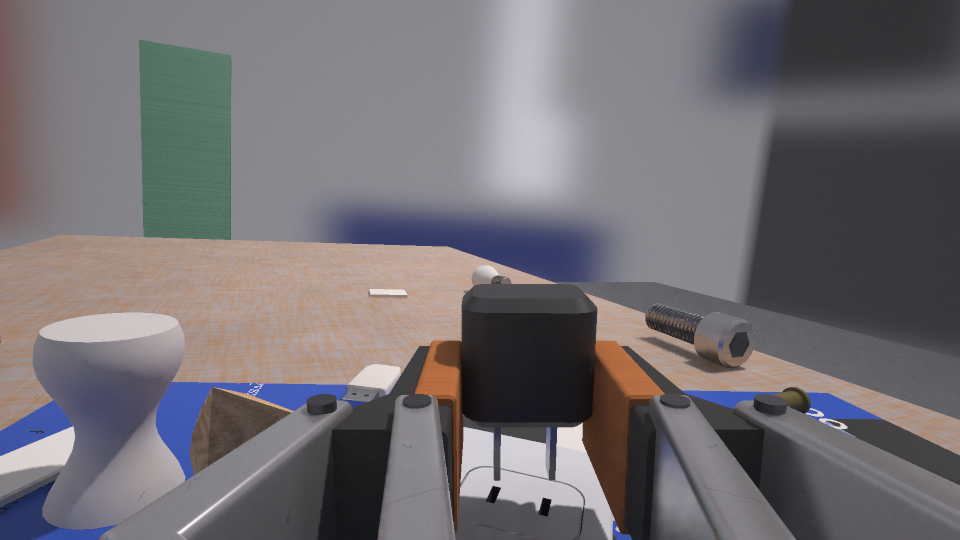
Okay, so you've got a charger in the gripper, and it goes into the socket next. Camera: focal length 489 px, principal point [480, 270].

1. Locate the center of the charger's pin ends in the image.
[523, 473]

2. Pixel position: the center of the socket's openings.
[519, 500]

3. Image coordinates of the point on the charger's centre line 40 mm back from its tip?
[527, 310]

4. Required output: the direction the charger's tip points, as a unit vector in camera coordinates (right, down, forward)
[0.00, 0.98, 0.18]

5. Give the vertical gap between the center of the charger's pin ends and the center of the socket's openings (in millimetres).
7.5 mm

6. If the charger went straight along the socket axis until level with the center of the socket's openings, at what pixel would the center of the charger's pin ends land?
[520, 502]

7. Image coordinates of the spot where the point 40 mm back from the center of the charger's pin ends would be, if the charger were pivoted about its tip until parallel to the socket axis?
[539, 309]

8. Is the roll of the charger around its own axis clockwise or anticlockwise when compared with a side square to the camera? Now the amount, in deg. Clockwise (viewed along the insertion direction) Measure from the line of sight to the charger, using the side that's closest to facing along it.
Anticlockwise, 6 deg

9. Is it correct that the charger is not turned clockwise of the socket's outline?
Yes

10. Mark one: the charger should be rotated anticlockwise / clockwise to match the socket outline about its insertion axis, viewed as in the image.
clockwise

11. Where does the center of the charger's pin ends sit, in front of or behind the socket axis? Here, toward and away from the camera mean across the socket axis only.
In front

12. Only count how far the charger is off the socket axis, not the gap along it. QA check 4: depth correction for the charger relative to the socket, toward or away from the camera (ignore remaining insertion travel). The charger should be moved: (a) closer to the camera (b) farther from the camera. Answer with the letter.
b

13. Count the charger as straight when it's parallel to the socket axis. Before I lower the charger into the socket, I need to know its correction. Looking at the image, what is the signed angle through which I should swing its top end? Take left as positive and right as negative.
-4°

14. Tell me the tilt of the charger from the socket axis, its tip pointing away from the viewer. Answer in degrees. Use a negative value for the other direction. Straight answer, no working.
3
